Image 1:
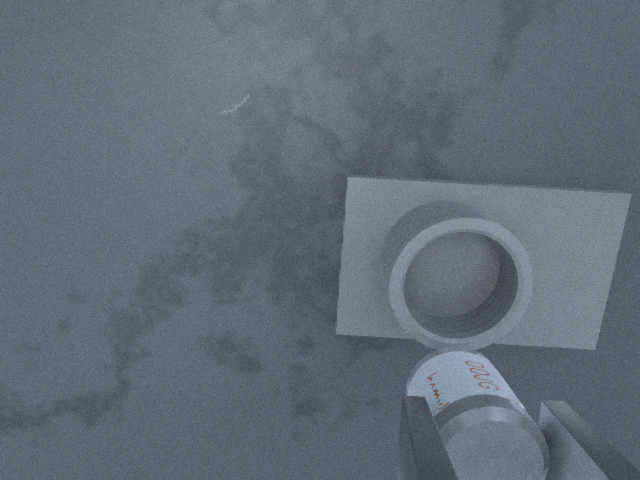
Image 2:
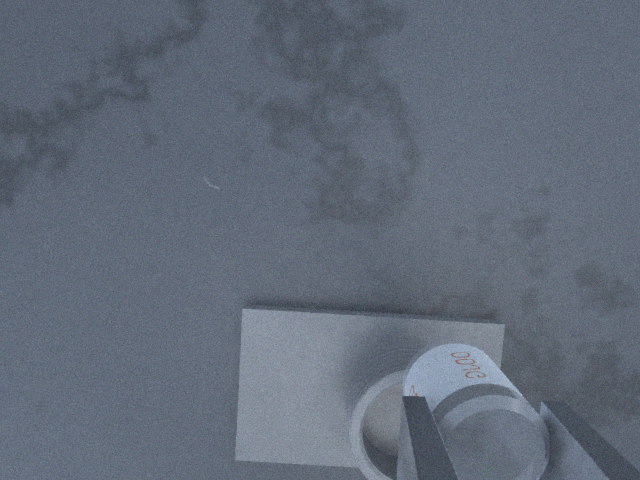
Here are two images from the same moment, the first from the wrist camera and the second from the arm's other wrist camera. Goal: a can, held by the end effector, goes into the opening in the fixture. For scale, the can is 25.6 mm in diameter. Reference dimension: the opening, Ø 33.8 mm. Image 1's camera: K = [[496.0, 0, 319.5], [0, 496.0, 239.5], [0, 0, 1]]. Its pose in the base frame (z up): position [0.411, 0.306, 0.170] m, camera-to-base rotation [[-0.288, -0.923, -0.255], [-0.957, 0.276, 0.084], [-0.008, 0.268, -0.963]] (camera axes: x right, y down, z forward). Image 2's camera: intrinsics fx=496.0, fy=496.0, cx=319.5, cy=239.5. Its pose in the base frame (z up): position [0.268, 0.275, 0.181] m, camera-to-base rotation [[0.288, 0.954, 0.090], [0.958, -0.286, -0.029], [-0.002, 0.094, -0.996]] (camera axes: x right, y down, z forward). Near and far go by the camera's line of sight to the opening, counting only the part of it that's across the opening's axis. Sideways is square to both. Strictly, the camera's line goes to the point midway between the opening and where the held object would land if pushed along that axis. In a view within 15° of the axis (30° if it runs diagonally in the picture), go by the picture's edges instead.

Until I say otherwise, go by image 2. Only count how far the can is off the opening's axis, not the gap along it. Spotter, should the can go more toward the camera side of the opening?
No
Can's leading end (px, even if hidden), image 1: x=451, y=387
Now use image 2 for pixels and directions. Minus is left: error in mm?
15.2 mm
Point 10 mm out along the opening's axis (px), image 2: x=423, y=451
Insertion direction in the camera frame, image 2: [0.00, -0.09, 1.00]
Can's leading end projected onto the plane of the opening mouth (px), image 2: x=434, y=361
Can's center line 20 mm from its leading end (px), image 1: x=471, y=427
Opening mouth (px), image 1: x=461, y=288
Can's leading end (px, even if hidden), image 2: x=447, y=380
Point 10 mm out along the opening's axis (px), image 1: x=471, y=301
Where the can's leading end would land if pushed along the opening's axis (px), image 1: x=439, y=359
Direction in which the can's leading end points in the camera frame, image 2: [-0.02, -0.18, 0.98]
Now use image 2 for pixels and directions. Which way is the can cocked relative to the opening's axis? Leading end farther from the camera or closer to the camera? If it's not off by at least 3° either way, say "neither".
Closer
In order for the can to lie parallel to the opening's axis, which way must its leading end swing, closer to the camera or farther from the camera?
Farther
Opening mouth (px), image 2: x=417, y=435
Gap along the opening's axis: 15.0 mm
